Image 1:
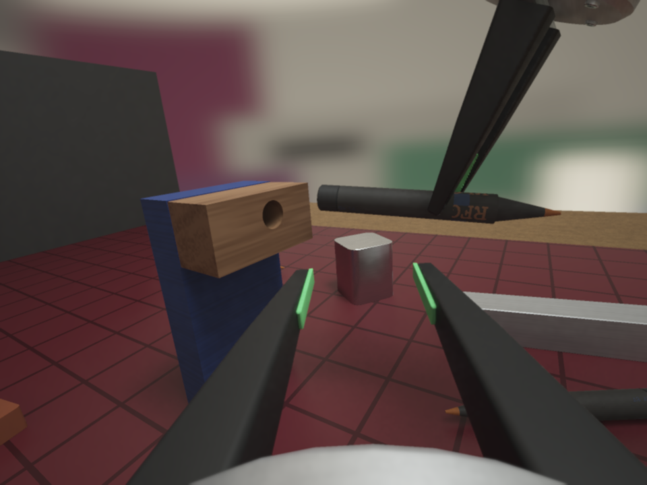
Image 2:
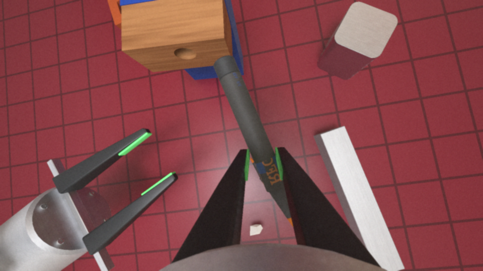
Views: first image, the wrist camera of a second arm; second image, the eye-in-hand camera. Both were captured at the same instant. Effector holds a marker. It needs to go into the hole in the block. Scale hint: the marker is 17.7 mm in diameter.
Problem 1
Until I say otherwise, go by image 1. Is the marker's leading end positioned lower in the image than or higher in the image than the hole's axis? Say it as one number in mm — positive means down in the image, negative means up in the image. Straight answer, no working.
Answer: -13
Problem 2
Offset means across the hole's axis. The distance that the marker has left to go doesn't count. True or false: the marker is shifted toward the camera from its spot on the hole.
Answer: False
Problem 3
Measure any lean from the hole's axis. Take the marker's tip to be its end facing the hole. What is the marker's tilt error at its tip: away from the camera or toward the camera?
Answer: The tip is off by 20° toward the camera.
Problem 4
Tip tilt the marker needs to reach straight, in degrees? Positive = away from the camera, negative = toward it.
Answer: +20°
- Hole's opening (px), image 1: [273, 214]
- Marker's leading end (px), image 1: [320, 197]
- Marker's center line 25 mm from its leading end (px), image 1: [356, 199]
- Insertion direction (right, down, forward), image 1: [-0.80, -0.11, 0.59]
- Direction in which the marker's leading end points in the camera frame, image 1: [-0.96, -0.10, 0.28]
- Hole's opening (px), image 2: [185, 54]
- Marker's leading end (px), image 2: [223, 61]
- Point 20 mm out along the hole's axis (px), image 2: [186, 76]
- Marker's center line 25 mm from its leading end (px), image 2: [235, 90]
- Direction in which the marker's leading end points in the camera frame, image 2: [-0.39, -0.92, 0.02]
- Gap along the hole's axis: 13 mm
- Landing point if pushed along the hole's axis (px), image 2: [222, 45]
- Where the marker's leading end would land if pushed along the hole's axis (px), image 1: [305, 196]
